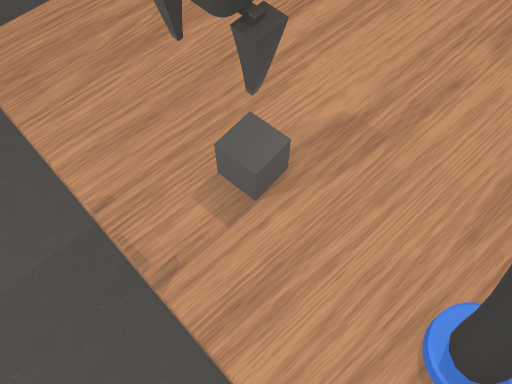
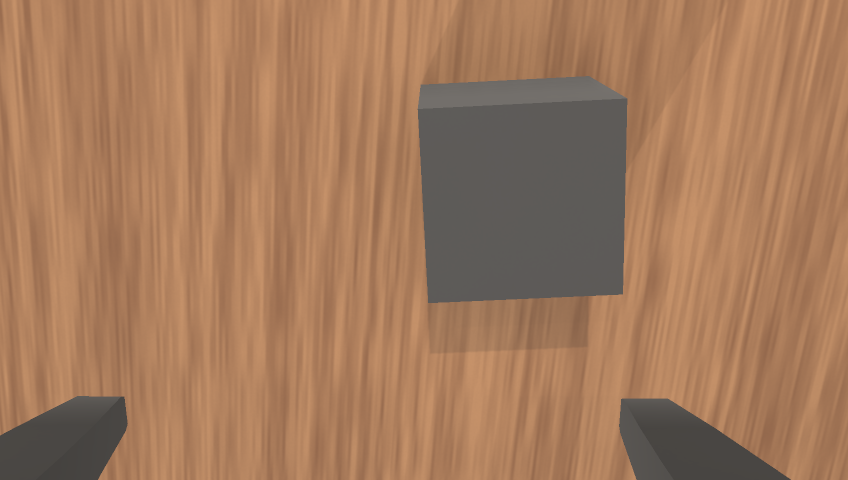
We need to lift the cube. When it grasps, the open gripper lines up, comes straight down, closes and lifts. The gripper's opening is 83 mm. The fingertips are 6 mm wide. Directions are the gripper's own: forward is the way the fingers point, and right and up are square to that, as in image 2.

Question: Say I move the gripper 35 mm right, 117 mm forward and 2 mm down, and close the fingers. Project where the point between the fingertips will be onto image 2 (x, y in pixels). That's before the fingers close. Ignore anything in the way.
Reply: (514, 227)

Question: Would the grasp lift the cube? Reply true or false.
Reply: true

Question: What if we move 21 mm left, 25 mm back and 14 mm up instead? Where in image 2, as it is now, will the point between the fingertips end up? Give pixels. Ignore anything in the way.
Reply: (199, 410)

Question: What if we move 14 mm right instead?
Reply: (453, 411)
